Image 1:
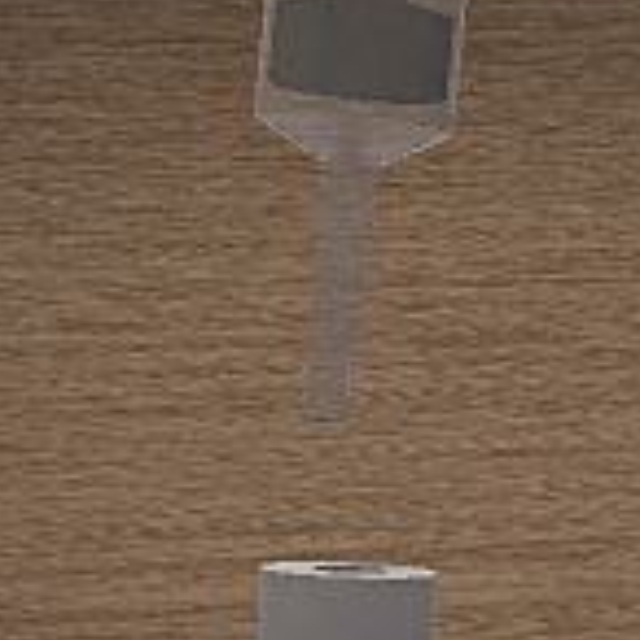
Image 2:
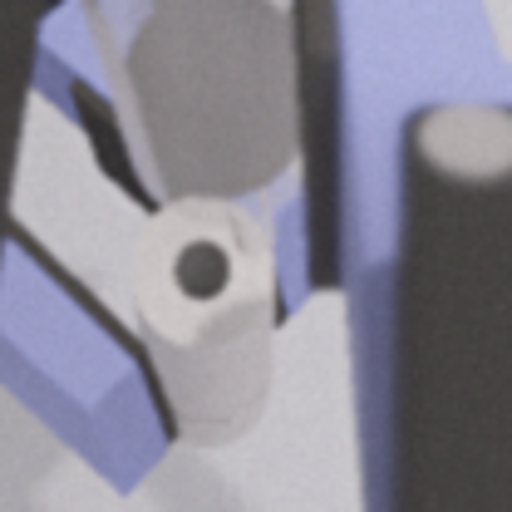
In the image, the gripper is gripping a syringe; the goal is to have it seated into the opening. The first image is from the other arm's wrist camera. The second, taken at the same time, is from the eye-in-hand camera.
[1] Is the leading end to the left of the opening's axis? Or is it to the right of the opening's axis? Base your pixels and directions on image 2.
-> Right

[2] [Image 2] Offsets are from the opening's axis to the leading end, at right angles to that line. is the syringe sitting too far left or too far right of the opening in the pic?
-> too far right

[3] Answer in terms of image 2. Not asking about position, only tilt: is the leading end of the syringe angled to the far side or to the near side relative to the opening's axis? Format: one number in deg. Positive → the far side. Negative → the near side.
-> -1

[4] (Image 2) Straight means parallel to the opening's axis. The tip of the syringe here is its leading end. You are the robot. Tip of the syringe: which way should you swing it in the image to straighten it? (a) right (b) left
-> b

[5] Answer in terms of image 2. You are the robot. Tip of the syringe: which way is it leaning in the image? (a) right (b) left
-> a

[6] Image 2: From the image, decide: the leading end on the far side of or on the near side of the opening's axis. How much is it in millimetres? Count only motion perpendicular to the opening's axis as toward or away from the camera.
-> Near side, 1 mm

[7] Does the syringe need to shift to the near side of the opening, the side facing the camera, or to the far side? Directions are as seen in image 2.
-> far
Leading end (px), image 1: [323, 420]
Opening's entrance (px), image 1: [348, 569]
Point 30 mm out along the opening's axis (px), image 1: [366, 175]
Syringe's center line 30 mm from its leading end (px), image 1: [362, 40]
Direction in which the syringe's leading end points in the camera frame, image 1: [-0.10, 0.99, -0.01]
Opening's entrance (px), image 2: [202, 270]
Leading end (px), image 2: [254, 237]
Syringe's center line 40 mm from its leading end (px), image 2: [201, 23]
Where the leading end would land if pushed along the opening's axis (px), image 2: [255, 282]
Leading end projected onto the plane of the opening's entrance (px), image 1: [316, 563]

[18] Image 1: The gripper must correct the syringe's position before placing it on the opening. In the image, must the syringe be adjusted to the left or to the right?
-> To the right

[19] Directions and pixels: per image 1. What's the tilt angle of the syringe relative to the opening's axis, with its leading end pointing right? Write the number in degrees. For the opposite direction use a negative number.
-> -3

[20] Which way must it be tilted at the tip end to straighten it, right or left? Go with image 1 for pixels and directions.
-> right
